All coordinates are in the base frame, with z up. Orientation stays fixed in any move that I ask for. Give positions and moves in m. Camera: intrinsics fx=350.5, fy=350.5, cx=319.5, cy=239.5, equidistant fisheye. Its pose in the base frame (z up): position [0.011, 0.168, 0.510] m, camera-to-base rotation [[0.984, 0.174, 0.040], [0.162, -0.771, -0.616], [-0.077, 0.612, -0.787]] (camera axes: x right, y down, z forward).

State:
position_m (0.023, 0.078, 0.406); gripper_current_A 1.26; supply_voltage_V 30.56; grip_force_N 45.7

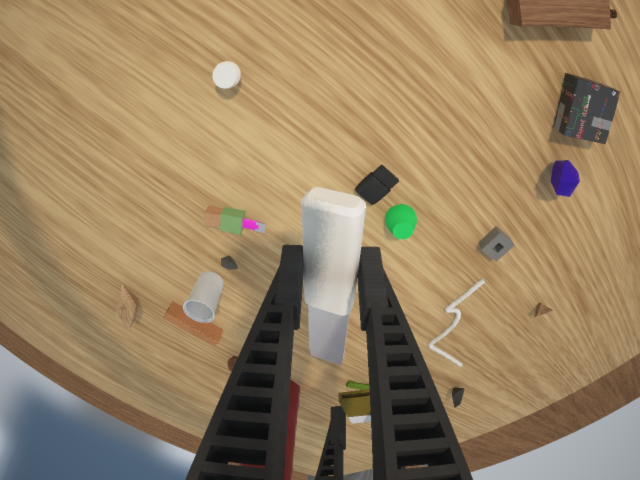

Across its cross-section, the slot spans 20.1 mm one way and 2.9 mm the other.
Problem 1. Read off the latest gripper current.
1.26 A
